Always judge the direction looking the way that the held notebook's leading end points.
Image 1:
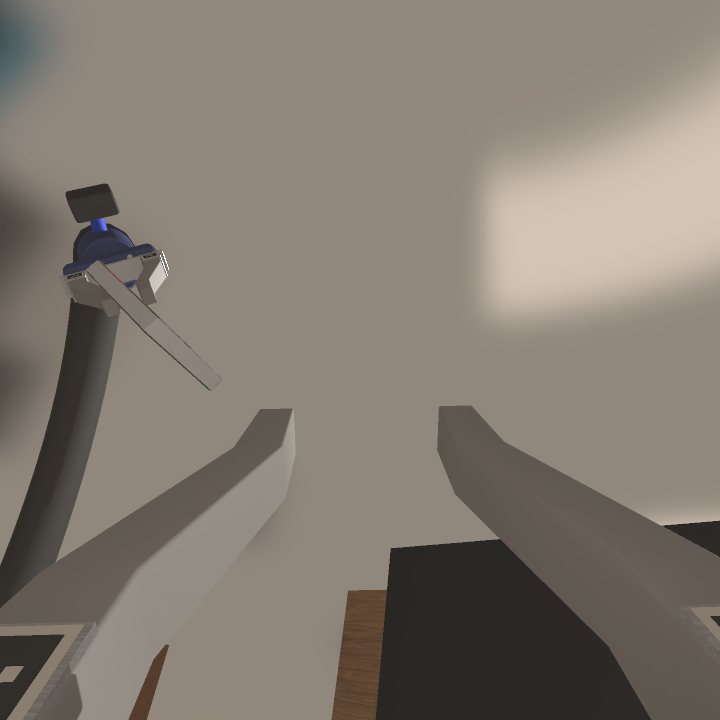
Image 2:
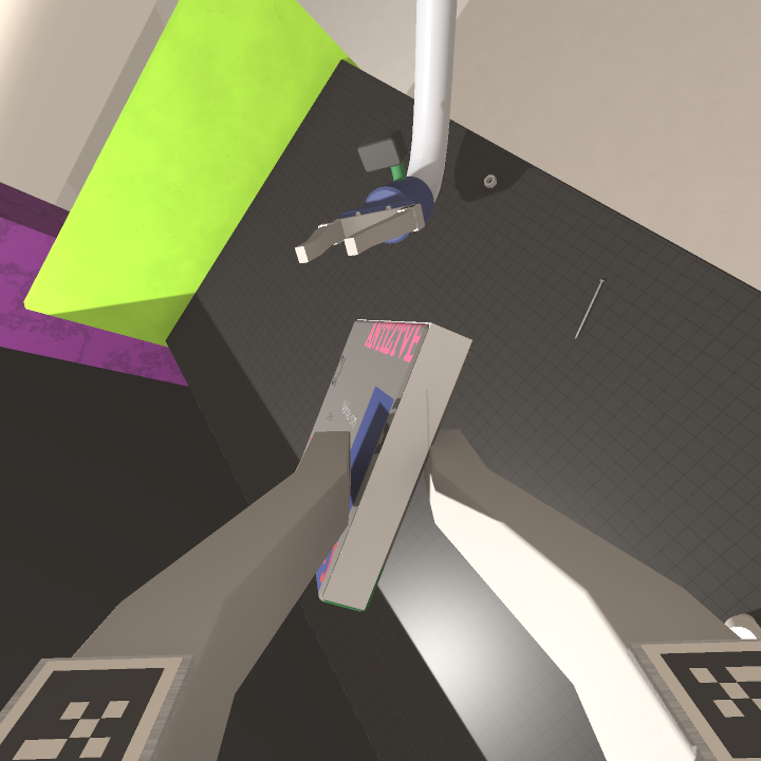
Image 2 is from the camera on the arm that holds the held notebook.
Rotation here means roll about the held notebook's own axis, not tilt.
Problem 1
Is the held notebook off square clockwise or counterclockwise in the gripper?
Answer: clockwise
